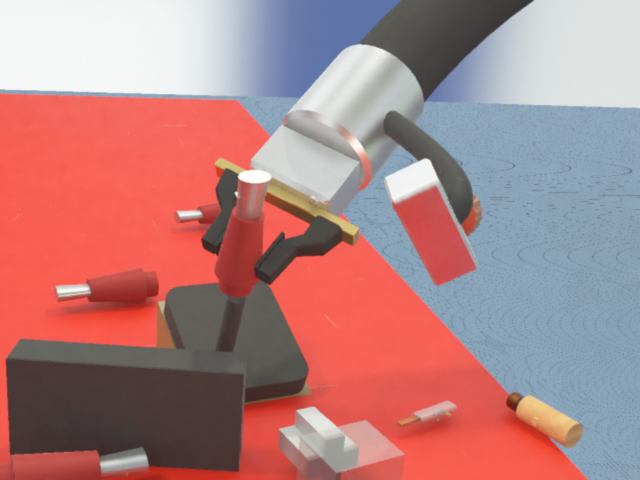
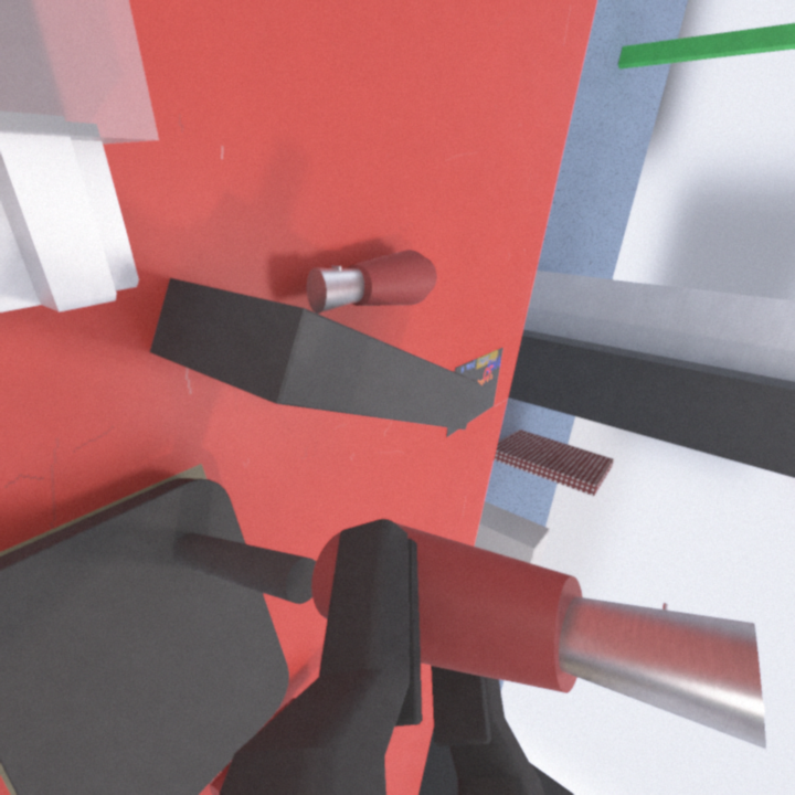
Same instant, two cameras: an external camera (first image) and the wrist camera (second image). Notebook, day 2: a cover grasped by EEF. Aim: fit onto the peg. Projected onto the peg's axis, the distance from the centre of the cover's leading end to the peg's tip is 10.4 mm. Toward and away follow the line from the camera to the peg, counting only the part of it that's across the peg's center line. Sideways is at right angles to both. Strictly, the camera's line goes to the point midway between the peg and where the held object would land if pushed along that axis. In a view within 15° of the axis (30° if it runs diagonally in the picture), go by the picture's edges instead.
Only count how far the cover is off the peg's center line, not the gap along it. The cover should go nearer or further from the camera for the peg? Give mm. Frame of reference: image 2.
Nearer, 1.2 mm.
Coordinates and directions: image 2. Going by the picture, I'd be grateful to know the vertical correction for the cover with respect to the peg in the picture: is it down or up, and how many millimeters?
Down, 3.3 mm
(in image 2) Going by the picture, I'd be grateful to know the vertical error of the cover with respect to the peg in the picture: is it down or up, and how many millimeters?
Up, 3.3 mm
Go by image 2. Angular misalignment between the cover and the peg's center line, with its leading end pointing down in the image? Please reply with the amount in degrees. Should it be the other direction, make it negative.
-1
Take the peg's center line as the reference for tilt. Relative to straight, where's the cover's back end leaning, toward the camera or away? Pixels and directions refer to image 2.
It's leaning away from the camera.
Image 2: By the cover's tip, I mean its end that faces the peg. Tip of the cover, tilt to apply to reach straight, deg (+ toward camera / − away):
-3°
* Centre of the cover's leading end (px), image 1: (235, 286)
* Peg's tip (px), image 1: (236, 297)
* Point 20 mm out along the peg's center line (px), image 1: (243, 270)
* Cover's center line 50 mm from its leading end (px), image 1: (248, 210)
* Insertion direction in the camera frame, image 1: [-0.22, 0.75, 0.62]
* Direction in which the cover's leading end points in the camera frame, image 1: [-0.18, 0.78, 0.60]
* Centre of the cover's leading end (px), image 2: (343, 573)
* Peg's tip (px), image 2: (304, 580)
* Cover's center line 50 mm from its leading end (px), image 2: (581, 635)
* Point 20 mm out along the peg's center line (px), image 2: (367, 597)
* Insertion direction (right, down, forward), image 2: [-0.78, 0.09, 0.62]
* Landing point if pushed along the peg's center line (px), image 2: (311, 566)
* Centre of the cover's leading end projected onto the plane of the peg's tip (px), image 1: (232, 300)
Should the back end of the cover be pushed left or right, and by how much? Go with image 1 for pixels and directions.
Right, 2°
